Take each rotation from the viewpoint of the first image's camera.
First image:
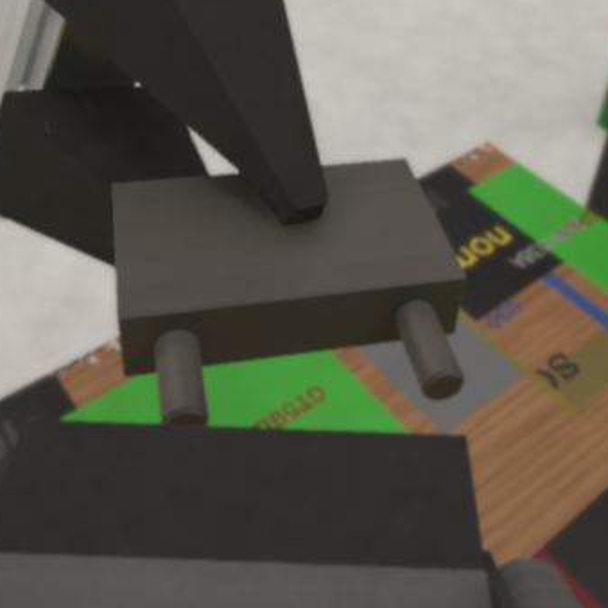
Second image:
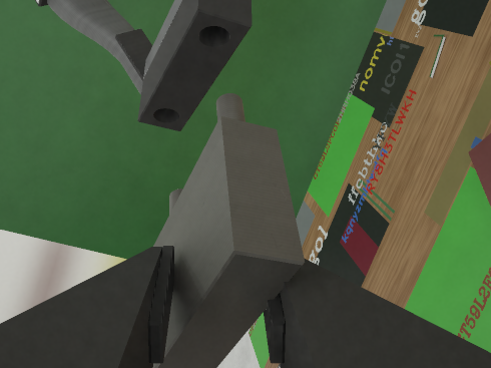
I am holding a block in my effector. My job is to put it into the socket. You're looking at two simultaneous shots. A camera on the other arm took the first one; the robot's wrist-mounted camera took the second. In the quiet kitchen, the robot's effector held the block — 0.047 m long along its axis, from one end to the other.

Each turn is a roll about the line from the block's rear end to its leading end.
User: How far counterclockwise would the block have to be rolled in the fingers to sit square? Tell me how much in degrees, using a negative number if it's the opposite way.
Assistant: -21.0
